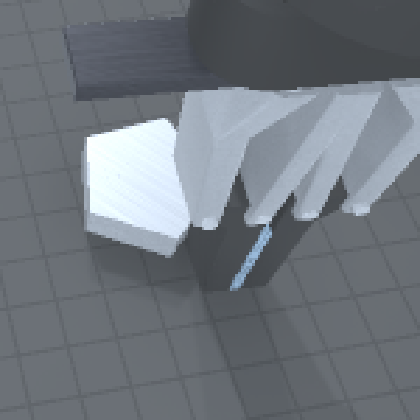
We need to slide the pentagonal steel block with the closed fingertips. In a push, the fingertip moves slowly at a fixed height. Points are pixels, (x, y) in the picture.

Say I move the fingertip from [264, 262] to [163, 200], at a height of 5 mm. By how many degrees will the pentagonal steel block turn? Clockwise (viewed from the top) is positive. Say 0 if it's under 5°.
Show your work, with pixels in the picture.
In the picture, it goes mostly left.
The center of mass is at [144, 185].
The push's line passes through the center of mass.
Pushing left, through the center of mass, slides it with almost no turn.
Answer: 0
